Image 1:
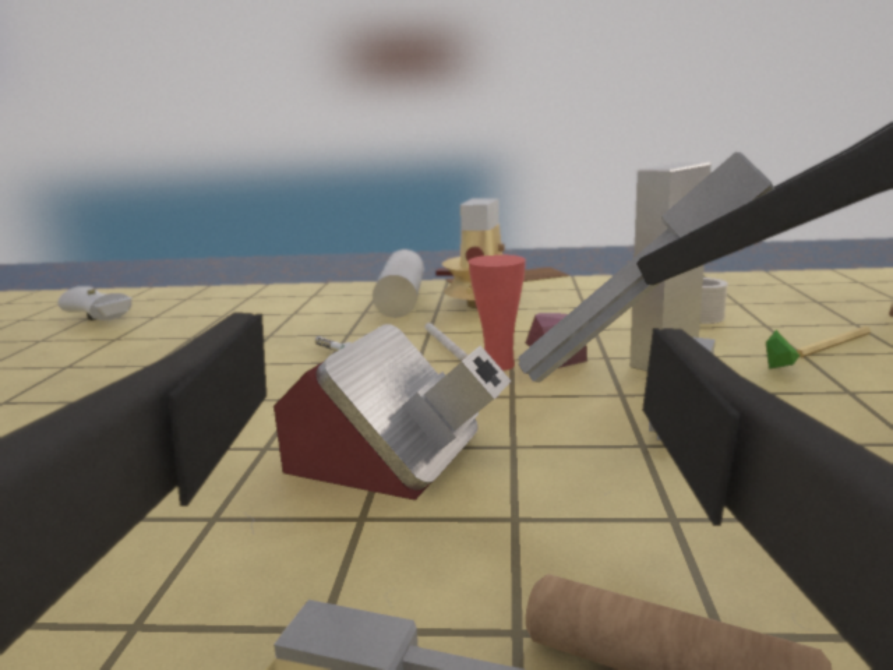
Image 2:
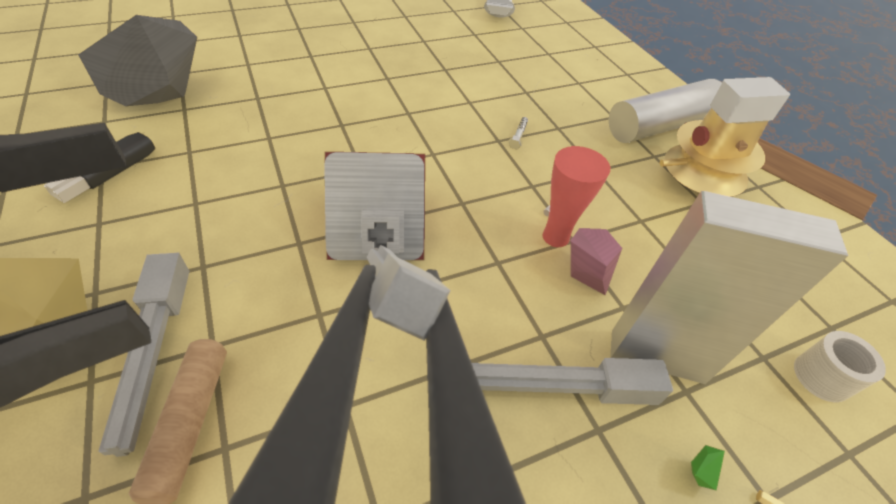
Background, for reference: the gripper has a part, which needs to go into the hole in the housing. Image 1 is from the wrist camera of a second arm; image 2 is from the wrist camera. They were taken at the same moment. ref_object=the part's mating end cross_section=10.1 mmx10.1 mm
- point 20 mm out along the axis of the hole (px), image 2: [377, 240]
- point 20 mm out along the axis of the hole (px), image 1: [528, 336]
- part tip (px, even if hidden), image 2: [379, 257]
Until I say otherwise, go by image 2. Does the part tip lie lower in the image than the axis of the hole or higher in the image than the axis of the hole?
lower
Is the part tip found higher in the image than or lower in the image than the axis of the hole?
lower
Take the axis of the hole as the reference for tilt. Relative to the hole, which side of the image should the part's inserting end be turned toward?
Right
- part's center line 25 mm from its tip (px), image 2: [385, 266]
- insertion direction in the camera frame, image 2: [-0.08, -0.13, 0.99]
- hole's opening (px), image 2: [380, 235]
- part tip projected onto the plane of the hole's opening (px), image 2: [381, 254]
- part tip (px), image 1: [527, 370]
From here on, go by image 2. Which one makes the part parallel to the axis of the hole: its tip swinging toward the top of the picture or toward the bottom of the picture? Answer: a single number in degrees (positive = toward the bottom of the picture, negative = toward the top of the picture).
0
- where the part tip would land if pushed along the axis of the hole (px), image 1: [503, 390]
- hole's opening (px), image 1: [487, 371]
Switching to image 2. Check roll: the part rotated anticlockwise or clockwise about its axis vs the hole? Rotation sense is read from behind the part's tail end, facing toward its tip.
clockwise
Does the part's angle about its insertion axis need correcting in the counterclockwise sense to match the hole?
Yes.
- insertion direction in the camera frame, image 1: [-0.64, 0.58, 0.50]
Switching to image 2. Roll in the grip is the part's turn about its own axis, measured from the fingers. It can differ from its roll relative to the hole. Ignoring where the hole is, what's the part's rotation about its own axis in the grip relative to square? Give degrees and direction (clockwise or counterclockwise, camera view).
23° clockwise
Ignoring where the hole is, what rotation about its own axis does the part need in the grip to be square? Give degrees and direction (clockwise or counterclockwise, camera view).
23° counterclockwise
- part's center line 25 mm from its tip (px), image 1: [585, 322]
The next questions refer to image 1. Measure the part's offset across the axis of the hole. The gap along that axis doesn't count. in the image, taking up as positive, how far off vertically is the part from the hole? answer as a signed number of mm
-8 mm
